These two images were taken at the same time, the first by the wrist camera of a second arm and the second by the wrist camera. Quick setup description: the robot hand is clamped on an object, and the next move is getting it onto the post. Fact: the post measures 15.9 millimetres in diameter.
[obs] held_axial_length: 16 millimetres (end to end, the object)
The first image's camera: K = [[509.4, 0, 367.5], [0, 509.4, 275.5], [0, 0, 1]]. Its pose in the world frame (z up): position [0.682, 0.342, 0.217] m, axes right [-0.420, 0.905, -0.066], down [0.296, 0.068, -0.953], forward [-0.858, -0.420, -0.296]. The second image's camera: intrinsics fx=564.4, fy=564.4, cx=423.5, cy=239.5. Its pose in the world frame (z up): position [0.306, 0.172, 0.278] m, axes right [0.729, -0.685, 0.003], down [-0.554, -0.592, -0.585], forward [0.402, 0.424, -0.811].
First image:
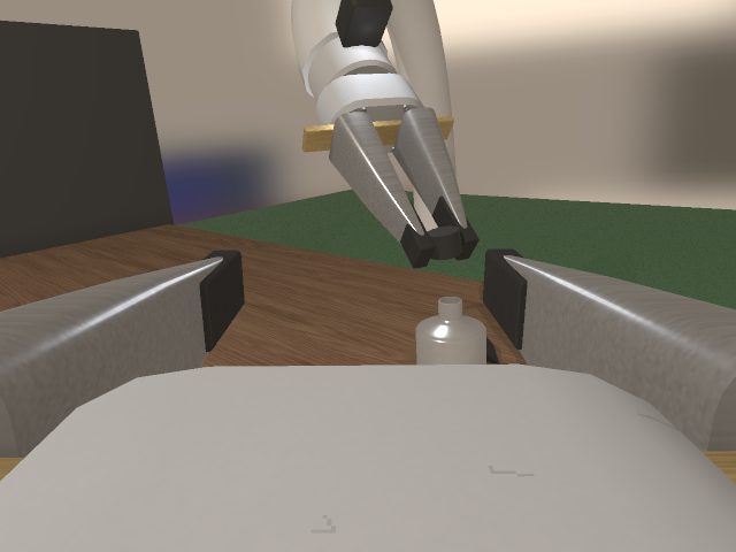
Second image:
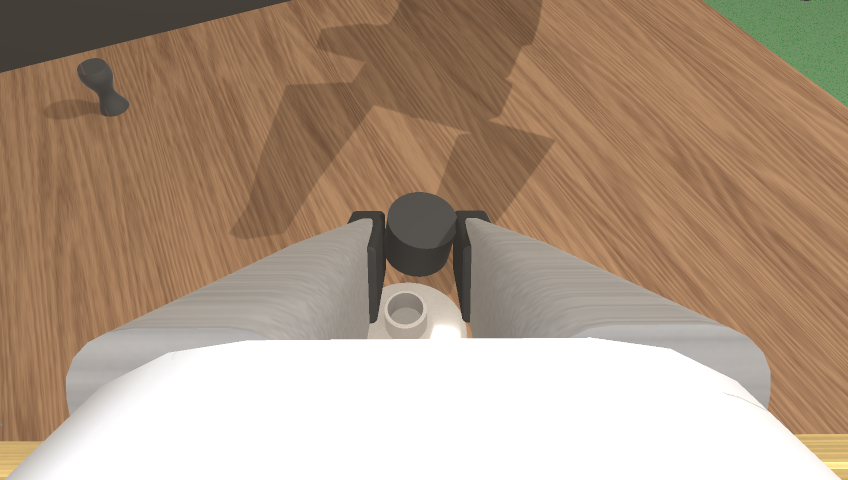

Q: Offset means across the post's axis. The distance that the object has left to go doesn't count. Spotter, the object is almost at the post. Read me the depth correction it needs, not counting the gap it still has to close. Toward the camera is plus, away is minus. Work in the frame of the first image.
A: -5 mm

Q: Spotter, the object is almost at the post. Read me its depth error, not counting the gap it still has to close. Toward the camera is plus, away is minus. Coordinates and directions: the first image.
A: +5 mm

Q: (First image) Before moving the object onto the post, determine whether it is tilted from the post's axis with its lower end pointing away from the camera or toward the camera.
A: Away

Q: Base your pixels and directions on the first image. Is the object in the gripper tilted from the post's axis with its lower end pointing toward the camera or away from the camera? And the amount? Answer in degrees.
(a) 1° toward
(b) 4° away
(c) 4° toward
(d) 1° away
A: b

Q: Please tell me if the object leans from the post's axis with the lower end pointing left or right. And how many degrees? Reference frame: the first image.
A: Right, 7°
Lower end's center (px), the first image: [445, 254]
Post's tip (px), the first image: [450, 300]
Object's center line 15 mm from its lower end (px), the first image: [442, 232]
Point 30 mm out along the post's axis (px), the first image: [449, 257]
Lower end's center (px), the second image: [416, 249]
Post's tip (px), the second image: [405, 308]
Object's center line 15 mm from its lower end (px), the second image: [422, 220]
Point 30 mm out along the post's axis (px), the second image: [403, 262]
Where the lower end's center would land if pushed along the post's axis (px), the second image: [417, 300]
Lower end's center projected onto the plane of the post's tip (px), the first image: [446, 302]

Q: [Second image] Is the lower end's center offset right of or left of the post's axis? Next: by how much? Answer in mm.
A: Right, 4 mm

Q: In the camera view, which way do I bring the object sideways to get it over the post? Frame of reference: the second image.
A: To the left
